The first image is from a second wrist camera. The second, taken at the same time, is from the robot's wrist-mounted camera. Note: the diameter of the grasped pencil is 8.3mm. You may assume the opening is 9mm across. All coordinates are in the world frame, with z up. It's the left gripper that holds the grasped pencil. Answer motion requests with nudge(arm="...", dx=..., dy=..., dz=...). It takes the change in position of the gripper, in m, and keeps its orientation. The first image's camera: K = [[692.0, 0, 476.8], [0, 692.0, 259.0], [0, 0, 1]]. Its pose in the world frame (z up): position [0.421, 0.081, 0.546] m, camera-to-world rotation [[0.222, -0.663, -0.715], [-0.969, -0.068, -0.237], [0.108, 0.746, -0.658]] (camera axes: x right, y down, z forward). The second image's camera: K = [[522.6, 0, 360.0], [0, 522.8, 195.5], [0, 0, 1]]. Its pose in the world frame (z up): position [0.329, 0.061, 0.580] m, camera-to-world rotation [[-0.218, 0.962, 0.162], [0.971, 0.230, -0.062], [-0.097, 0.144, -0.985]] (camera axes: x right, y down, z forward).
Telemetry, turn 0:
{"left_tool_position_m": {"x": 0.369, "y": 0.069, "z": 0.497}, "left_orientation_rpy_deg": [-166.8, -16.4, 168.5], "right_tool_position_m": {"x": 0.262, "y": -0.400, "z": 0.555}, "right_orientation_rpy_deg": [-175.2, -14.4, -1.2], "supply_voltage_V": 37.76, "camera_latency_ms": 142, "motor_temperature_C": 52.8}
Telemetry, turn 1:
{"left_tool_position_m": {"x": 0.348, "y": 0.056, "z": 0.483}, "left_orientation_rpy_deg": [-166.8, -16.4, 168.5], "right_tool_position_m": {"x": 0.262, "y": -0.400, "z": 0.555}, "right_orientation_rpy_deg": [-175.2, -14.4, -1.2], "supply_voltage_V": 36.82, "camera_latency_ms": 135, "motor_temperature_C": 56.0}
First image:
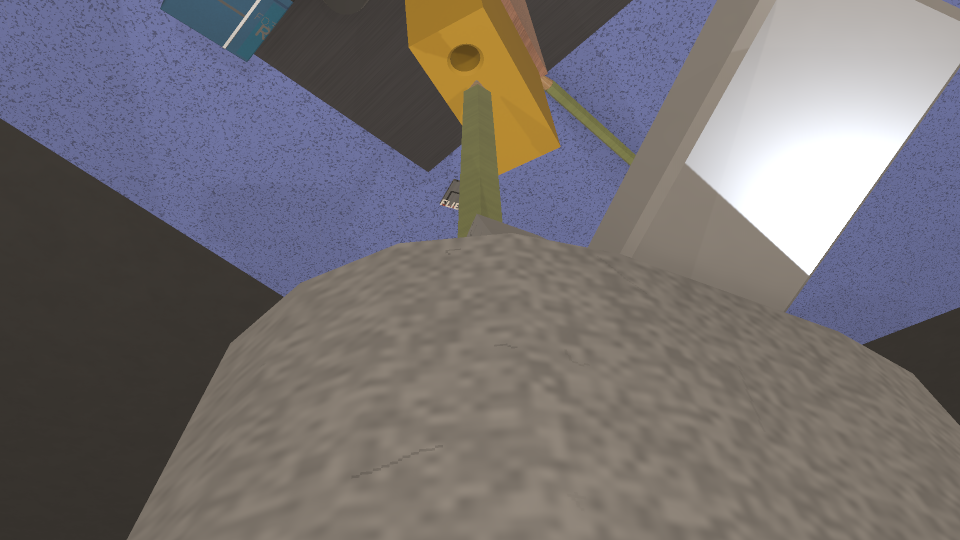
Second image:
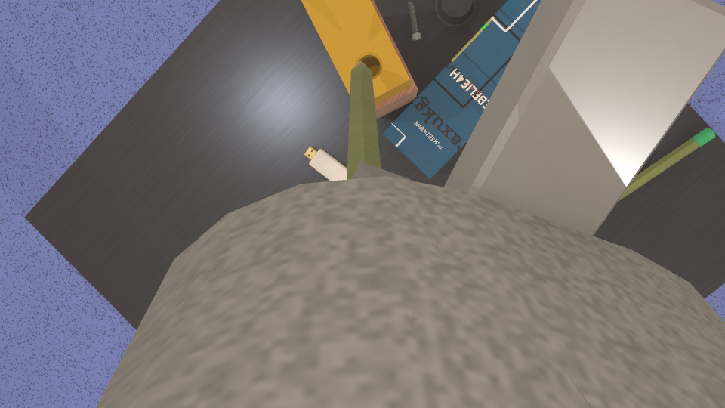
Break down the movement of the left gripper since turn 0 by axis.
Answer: {"x": -0.021, "y": -0.013, "z": -0.014}
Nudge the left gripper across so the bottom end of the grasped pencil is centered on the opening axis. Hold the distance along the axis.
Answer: nudge(arm="left", dx=0.000, dy=0.002, dz=0.000)
